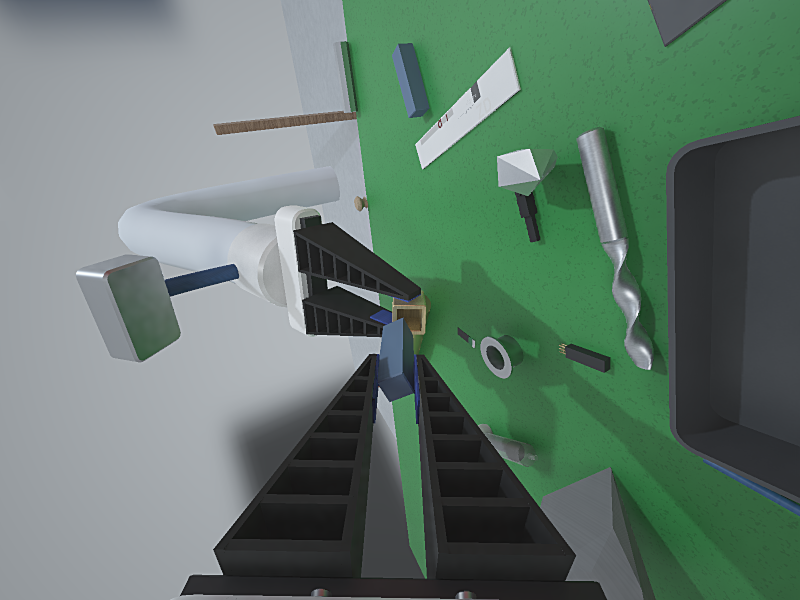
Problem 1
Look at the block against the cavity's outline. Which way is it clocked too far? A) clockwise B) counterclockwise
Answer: B

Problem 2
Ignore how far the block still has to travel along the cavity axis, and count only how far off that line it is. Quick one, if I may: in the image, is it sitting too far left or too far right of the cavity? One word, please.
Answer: left

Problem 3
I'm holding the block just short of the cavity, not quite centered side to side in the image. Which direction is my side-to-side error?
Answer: Leftward.

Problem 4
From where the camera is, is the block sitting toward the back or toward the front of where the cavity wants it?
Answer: back

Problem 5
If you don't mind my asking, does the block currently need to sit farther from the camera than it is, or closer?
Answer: closer

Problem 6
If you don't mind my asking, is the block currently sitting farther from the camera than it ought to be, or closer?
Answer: farther

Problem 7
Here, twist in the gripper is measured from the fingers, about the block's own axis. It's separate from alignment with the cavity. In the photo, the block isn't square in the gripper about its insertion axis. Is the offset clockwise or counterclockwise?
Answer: Counterclockwise
